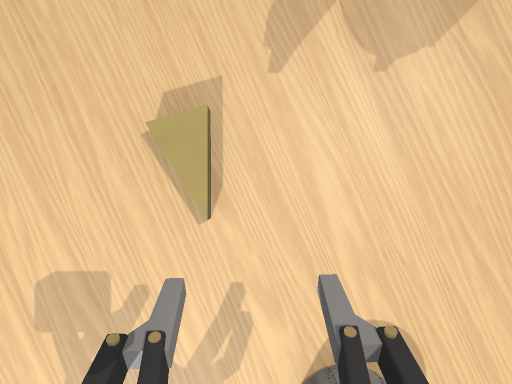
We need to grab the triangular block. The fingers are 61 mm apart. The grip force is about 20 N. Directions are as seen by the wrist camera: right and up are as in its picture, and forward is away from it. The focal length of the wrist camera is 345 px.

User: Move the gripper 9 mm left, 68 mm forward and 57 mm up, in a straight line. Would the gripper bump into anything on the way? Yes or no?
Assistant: No

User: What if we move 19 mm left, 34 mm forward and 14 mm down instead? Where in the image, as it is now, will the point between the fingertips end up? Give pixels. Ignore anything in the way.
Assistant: (219, 293)

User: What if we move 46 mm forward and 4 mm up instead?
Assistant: (253, 257)
